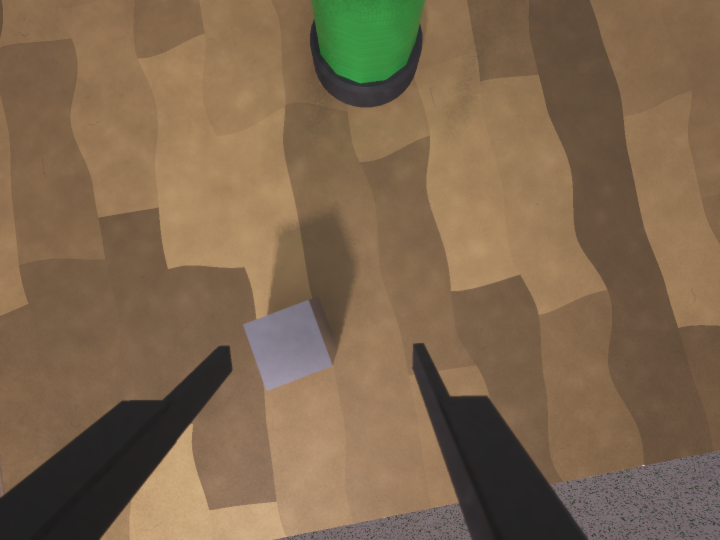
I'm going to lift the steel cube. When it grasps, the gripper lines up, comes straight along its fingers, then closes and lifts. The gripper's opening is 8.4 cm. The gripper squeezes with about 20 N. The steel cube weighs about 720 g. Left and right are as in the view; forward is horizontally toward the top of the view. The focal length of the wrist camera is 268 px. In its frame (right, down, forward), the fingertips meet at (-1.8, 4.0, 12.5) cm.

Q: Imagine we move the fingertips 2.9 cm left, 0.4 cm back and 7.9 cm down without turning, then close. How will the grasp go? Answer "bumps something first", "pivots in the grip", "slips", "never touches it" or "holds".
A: holds

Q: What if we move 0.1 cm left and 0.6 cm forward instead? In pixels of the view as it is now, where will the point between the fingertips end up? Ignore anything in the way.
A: (320, 342)

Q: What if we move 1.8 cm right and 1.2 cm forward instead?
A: (361, 331)

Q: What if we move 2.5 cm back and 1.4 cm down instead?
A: (325, 397)

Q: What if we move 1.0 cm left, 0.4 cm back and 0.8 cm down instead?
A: (303, 359)
